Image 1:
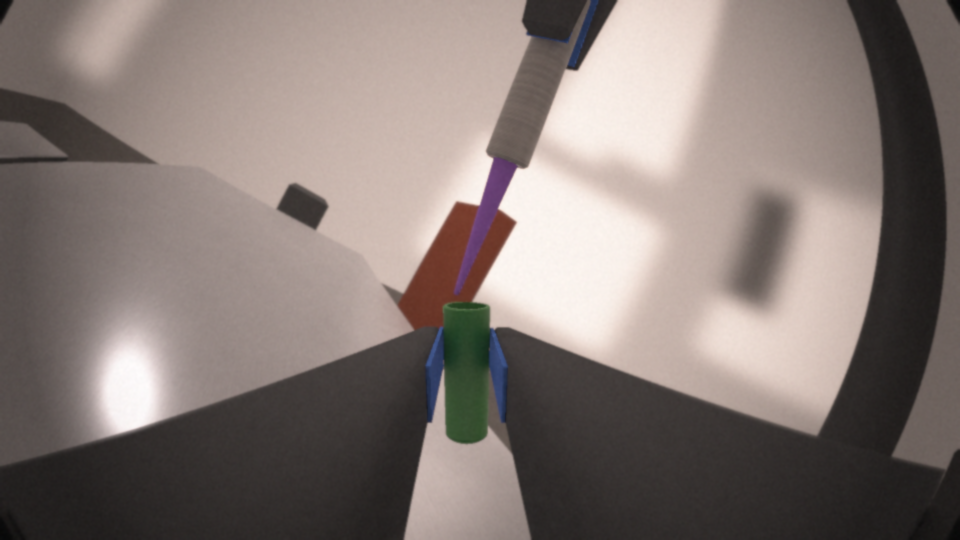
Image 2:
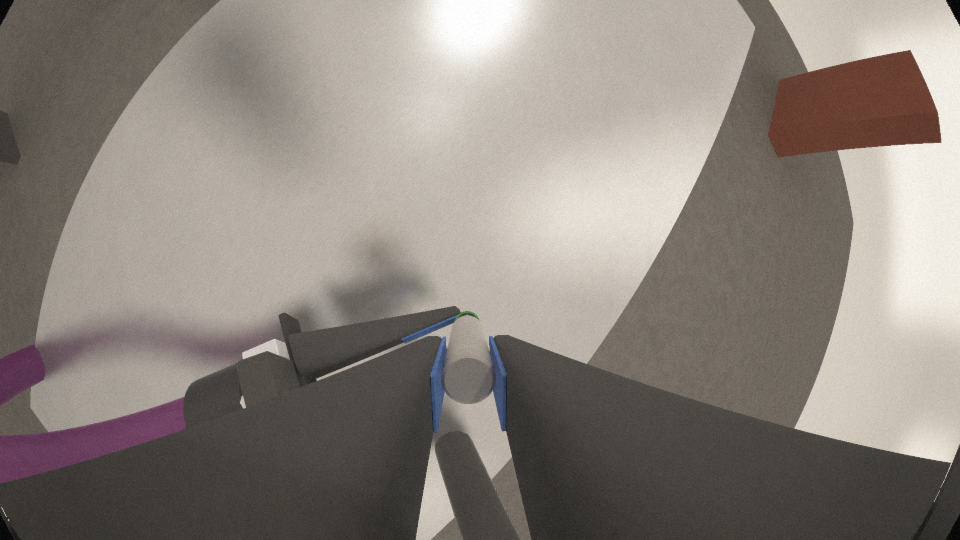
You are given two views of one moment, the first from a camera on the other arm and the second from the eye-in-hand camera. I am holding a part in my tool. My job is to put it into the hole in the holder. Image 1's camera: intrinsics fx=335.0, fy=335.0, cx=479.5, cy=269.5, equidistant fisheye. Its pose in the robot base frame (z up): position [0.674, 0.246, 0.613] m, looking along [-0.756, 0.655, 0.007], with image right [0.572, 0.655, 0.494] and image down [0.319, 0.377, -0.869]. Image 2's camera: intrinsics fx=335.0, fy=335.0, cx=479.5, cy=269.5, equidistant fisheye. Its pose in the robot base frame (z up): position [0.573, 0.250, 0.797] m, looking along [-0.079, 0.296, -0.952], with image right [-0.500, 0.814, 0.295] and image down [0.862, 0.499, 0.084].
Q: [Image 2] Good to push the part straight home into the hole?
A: Not yet. Tilt the part's back end 21.6° toward the top of the picture, pivoting on its tip. Shift the part 4.0 mm toward the bottom of the picture. Then push it straight in.
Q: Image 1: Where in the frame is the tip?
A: x=456, y=293
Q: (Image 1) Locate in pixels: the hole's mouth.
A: x=466, y=305
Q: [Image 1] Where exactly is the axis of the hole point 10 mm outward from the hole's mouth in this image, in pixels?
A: x=467, y=276
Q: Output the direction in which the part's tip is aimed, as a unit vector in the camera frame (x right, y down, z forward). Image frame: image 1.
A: [-0.35, 0.91, 0.21]
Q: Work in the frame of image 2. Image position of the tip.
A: x=467, y=315
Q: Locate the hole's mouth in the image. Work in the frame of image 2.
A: x=467, y=323
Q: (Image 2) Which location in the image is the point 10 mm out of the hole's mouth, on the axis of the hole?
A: x=467, y=319
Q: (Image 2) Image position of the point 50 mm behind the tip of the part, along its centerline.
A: x=467, y=331
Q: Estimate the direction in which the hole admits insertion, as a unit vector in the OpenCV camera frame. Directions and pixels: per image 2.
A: [-0.05, 0.36, 0.93]
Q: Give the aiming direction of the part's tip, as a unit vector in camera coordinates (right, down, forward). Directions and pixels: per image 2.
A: [-0.04, -0.01, 1.00]
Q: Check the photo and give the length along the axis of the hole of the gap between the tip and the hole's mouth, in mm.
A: 3.7 mm
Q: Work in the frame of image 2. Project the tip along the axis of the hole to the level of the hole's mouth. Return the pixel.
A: x=467, y=317
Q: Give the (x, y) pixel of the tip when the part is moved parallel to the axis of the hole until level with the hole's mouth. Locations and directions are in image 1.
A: x=456, y=304
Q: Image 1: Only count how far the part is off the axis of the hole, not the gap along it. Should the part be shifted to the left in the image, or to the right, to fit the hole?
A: It should be shifted to the right.
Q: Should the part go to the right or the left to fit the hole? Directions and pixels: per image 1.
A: It should go to the right.
